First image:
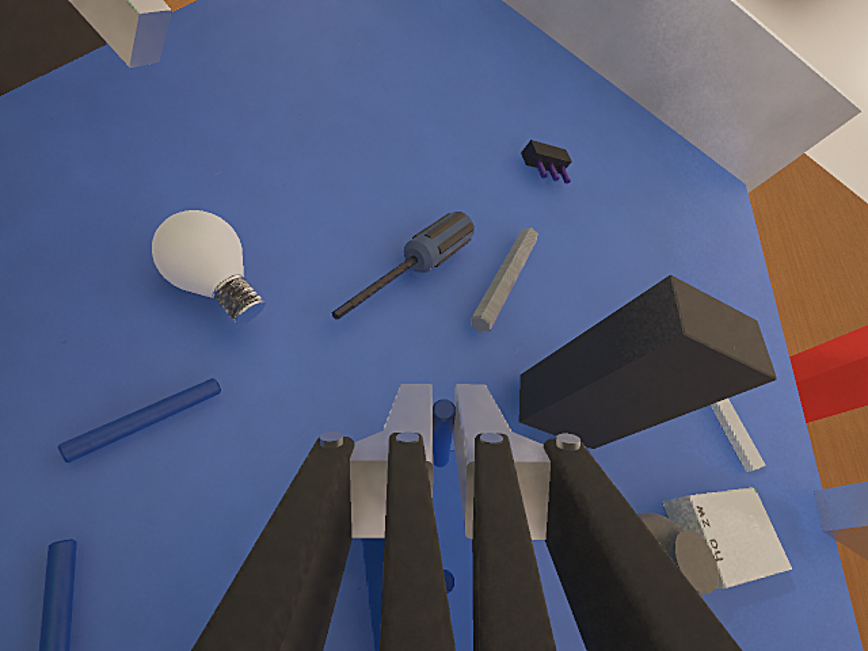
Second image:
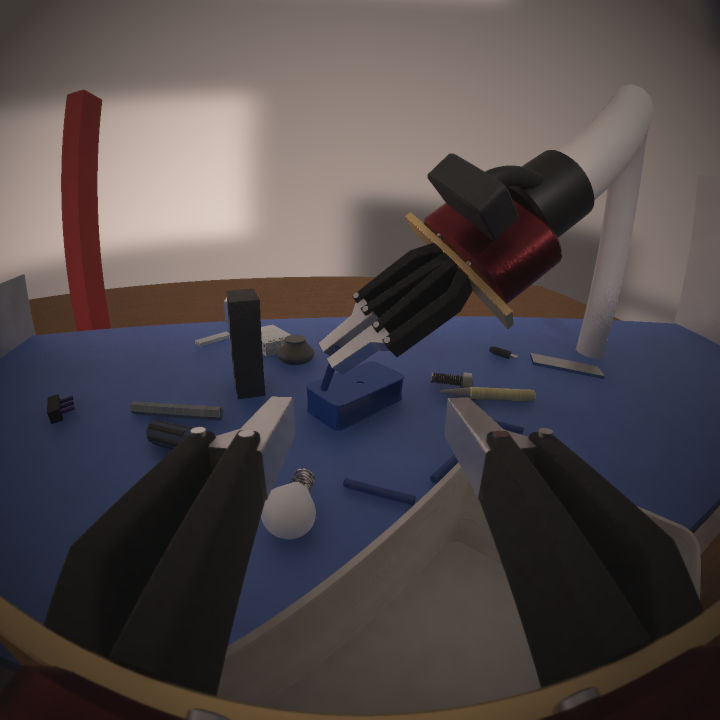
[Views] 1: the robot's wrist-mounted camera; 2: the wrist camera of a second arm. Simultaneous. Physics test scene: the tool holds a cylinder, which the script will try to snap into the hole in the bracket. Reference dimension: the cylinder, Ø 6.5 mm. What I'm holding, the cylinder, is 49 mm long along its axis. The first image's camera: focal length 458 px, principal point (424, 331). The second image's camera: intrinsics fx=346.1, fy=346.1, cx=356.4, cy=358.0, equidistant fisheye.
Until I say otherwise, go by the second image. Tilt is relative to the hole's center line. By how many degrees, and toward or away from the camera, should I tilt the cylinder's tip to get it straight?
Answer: 22 degrees, toward the camera.

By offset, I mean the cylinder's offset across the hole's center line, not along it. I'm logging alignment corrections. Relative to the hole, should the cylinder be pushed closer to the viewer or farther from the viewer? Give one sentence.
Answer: It should be pushed farther from the viewer.

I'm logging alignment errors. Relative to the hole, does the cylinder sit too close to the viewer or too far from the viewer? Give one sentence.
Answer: It sits too close to the viewer.

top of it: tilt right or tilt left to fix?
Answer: left

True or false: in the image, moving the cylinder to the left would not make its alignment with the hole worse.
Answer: False

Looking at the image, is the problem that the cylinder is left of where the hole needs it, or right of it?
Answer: It's left of it.
